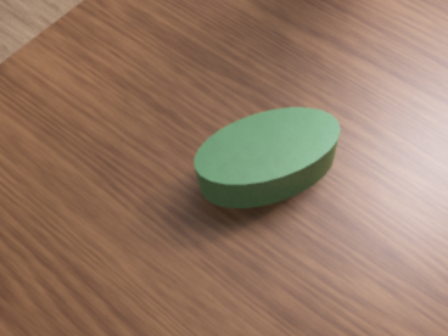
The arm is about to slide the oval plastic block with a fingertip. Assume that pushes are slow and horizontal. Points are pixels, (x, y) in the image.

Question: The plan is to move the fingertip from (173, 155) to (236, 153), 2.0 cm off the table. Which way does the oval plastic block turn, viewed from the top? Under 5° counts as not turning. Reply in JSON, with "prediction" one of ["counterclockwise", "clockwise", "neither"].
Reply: {"prediction": "neither"}
